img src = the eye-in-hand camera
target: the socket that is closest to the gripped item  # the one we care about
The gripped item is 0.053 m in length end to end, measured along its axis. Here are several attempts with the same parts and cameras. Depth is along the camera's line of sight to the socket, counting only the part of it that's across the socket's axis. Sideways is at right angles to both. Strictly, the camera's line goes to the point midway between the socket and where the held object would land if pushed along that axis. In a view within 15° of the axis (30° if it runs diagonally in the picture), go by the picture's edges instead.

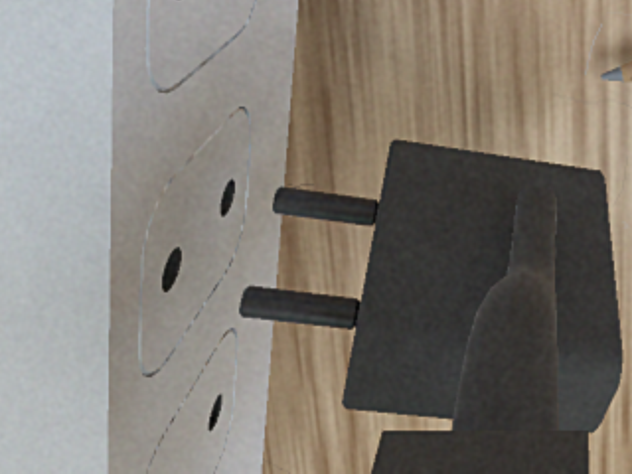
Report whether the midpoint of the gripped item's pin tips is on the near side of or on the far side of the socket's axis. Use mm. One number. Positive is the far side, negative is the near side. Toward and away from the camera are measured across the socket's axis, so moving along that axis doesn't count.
5.1
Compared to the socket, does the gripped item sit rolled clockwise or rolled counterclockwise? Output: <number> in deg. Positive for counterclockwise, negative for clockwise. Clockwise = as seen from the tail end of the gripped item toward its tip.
17
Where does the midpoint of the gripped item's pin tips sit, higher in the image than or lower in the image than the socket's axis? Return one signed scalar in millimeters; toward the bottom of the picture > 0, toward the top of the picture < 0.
1.0
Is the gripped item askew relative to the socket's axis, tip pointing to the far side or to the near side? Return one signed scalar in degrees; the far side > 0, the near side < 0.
-8
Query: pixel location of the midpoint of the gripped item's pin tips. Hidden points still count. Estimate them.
[259, 247]
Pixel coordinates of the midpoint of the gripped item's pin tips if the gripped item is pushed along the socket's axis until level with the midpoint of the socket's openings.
[210, 239]
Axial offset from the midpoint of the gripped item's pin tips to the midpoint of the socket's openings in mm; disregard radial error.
7.3 mm

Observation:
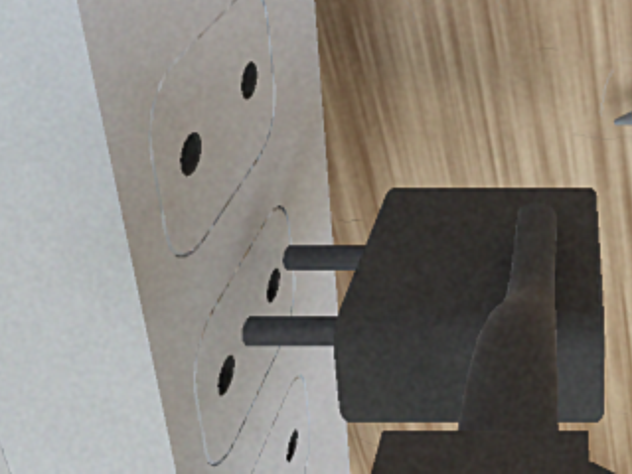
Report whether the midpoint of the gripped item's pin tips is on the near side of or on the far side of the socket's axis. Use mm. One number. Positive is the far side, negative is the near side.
-5.8
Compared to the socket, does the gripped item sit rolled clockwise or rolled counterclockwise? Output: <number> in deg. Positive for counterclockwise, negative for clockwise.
-9
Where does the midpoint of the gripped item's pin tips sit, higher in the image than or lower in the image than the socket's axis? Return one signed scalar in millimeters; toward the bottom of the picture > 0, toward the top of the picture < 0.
-5.6
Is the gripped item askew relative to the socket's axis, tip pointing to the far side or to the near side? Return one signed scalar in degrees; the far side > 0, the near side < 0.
0
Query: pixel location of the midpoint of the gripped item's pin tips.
[267, 292]
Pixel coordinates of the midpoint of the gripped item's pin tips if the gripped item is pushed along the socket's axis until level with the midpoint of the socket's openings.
[246, 289]
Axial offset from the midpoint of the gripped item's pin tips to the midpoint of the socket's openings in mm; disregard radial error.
3.3 mm

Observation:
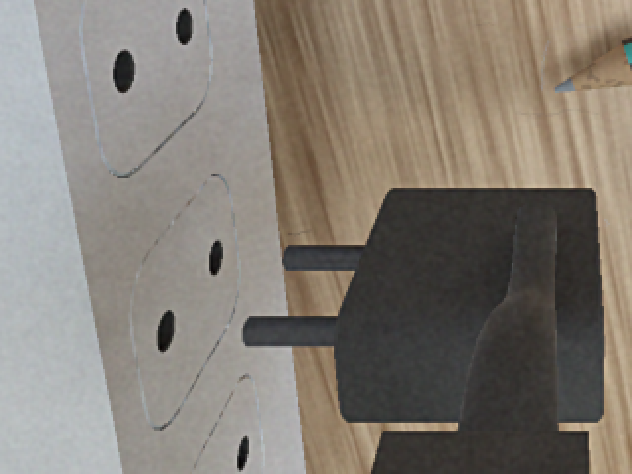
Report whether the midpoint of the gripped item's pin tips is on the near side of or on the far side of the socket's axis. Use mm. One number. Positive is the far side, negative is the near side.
0.0
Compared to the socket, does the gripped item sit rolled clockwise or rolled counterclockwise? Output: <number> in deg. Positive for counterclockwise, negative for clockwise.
0
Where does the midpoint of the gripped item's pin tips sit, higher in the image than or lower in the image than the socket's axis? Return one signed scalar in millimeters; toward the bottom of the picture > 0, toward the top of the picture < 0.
0.0
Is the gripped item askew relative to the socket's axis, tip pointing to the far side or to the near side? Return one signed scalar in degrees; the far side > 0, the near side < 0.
0
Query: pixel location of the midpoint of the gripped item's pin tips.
[267, 292]
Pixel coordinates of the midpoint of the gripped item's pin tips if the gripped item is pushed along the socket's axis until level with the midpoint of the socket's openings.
[192, 292]
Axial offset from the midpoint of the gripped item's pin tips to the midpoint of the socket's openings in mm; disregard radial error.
12.0 mm
